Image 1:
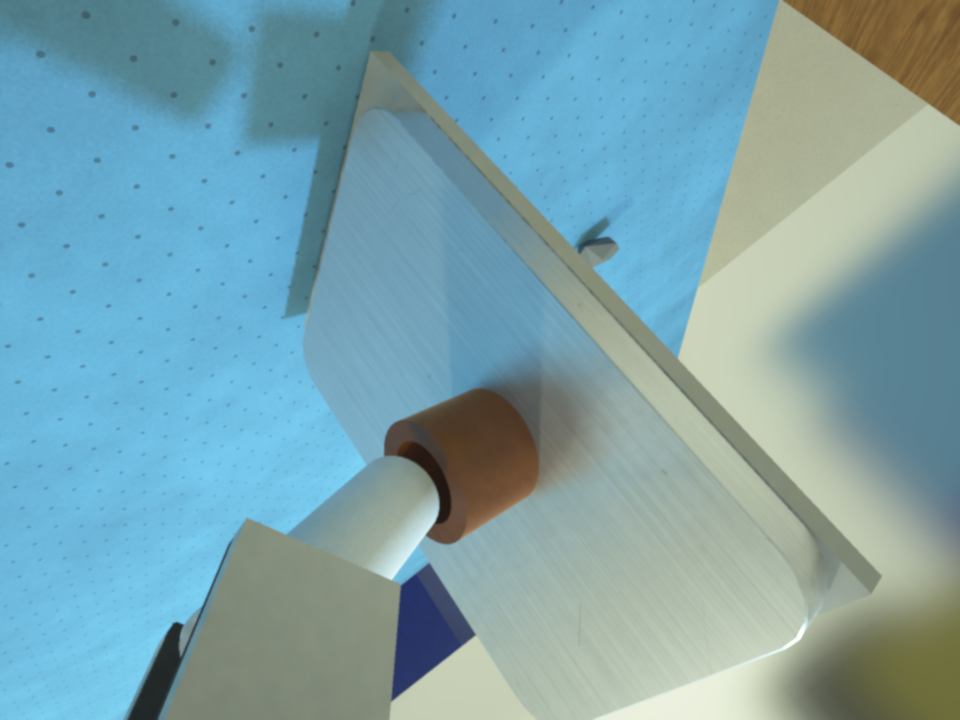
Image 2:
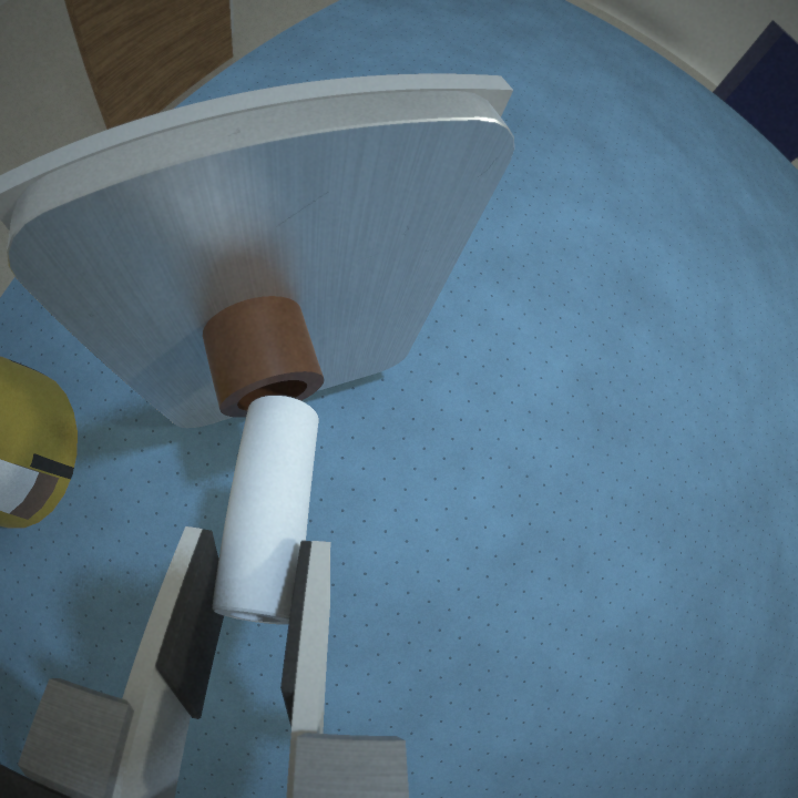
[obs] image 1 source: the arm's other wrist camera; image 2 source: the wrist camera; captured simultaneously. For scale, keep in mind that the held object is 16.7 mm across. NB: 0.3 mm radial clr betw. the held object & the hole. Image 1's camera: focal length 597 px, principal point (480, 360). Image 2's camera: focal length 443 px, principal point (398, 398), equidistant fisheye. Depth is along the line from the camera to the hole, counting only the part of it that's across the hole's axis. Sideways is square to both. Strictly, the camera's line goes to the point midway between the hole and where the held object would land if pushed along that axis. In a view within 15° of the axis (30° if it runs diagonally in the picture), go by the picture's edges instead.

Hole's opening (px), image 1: (422, 482)
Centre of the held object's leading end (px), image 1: (397, 497)
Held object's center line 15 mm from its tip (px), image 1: (359, 538)
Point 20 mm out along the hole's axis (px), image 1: (330, 530)
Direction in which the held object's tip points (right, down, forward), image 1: [0.30, -0.24, 0.92]
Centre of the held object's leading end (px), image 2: (283, 417)
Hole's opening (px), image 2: (272, 396)
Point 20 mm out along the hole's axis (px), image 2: (298, 477)
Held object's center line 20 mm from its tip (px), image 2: (270, 497)
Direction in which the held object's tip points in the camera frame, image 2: [0.00, -0.81, 0.59]
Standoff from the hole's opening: 6 mm
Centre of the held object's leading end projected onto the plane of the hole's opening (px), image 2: (276, 395)
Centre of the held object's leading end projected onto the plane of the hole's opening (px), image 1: (420, 484)

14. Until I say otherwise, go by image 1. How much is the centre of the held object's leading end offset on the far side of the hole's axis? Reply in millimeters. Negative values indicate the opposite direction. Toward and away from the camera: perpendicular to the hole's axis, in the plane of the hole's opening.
1

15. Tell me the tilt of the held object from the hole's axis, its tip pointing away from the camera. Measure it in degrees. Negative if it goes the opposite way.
29

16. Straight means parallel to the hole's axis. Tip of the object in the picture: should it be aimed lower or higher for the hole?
lower

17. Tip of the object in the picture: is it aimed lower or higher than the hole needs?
higher
